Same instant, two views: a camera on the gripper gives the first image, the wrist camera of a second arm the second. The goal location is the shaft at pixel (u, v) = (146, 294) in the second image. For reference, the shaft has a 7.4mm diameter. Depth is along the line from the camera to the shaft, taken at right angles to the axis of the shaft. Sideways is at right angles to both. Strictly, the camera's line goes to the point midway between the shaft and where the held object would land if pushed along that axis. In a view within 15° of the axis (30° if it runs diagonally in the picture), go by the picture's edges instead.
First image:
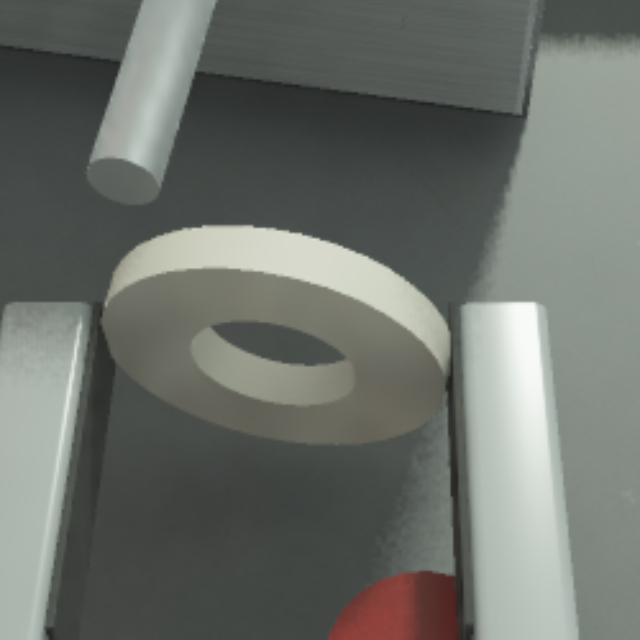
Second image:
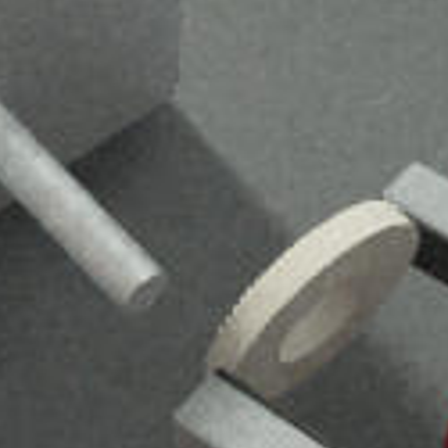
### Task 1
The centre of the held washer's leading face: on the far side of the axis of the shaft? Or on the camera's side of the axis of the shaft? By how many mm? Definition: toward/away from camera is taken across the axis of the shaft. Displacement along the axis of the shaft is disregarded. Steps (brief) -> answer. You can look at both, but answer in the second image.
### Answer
The second image: leading end at (301, 293), shaft at (146, 294)
The first image: leading end at (282, 324), shaft at (122, 181)
Let g be the gap along the axis, d the offset away from the second image's camera, and s the offset to the right in the second image
s ≈ 14.6 mm
In the second image it looks 14.3 mm out along the axis: 0.92 g + 0.4 d - 0.02 s = 14.3
In the first image it looks 18.8 mm across the axis (right is positive): 0.66 d + 0.75 s = 18.8
Solving: g = 10.7 mm, d = 11.9 mm
=> 11.9 mm to the far side

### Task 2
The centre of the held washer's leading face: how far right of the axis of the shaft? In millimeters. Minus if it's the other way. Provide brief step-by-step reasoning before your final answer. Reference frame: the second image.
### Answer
Leading end at (301, 293), shaft at (146, 294)
Gap along the axis ≈ 10.7 mm
Pushed straight on, it lands at (248, 241)
Its miss has a component of 109.5 px right
Scale that way ≈ 7.51 px/mm
Offset = 109.5 / 7.51 = 14.6 mm
=> 14.6

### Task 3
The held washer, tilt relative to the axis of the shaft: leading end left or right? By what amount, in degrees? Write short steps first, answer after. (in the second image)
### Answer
Leading end at (301, 293)
10 mm back along its center line: (352, 346)
If it were straight, that would be at (352, 344)
The difference has a component of 1.8 px left
At about 7.61 px/mm, that's 1.8 / 7.61 = 0.2 mm
Its rear end leans asin(0.2 / 10) = 1° that way, so its leading end points right
=> 1 deg right

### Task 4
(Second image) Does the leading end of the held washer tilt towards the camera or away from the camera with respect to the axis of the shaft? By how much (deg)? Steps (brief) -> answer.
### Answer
If it were straight, the held washer would be seen about 70° from end-on
It's seen about 73° from end-on
Its rear end leans 73 - 70 = 3° away from the camera, so its leading end points towards the camera
=> 3 deg towards
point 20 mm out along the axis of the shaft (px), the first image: (70, 349)
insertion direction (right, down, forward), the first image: [0.15, -0.86, 0.49]
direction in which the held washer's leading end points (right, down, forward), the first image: [0.15, -0.88, 0.45]
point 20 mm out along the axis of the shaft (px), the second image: (248, 401)
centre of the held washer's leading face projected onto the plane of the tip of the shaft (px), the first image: (302, 238)

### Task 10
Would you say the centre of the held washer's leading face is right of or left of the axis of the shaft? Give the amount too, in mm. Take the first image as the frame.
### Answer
18.8 mm right

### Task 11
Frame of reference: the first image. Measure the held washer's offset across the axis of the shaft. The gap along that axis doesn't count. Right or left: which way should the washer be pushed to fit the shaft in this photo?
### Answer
It should be pushed to the left.

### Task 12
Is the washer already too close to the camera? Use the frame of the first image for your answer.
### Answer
No

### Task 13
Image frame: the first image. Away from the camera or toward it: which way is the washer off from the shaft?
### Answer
away
